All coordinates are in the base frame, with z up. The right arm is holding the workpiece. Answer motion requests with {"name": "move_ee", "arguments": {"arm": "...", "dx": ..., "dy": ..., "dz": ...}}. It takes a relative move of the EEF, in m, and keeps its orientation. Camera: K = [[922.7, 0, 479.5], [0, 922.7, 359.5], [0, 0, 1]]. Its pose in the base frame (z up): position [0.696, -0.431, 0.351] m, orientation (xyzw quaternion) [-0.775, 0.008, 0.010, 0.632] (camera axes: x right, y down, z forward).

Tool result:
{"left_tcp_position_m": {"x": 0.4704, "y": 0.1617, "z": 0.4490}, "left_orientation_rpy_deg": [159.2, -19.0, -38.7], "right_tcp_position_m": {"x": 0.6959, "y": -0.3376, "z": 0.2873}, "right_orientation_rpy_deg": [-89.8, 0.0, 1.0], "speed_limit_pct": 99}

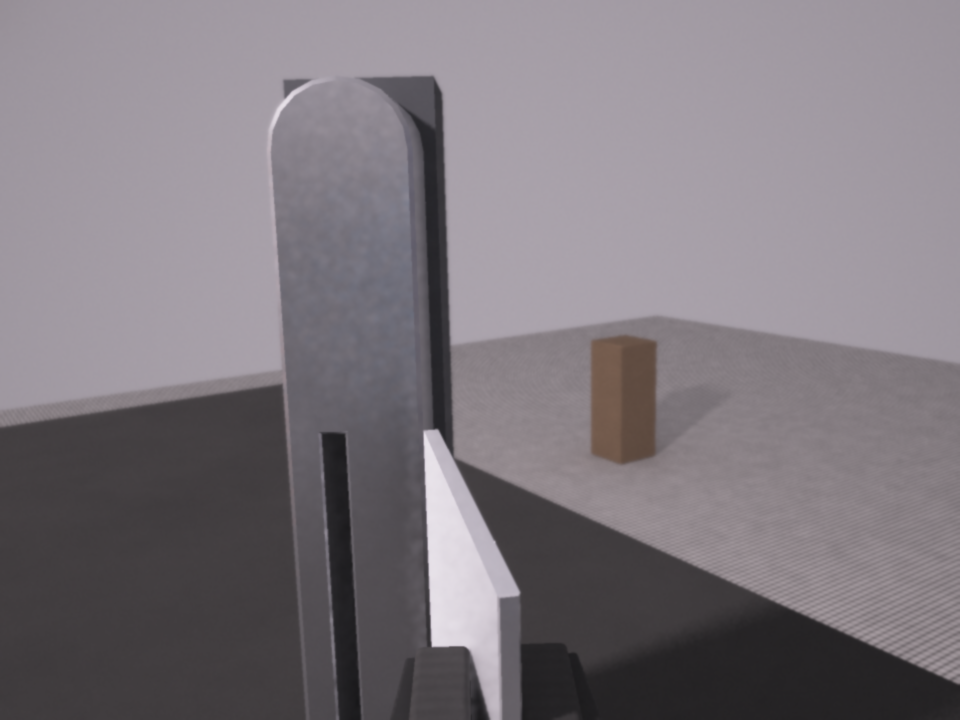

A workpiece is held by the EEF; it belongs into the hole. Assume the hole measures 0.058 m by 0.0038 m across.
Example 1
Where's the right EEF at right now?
{"x": 0.6959, "y": -0.3376, "z": 0.2873}
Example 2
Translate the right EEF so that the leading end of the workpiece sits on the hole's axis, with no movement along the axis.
{"name": "move_ee", "arguments": {"arm": "right", "dx": -0.0158, "dy": 0.0000, "dz": -0.0035}}
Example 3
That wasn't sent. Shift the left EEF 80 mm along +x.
{"name": "move_ee", "arguments": {"arm": "left", "dx": 0.0800, "dy": 0.0000, "dz": 0.0000}}
